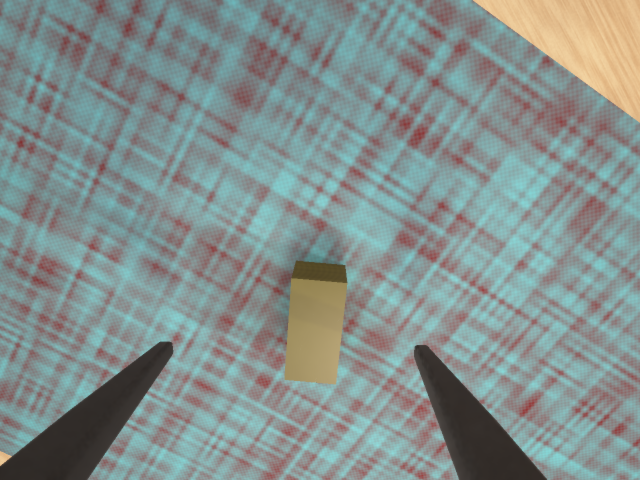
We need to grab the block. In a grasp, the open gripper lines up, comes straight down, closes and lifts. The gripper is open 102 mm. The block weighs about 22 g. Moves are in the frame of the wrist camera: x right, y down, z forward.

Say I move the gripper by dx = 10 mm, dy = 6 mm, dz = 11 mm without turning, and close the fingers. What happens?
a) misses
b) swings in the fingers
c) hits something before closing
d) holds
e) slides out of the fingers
d

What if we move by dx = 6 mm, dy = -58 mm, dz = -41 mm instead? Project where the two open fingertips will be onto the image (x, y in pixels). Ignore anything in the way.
(142, 201) and (467, 202)

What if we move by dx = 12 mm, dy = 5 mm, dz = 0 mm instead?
(200, 359) and (441, 363)
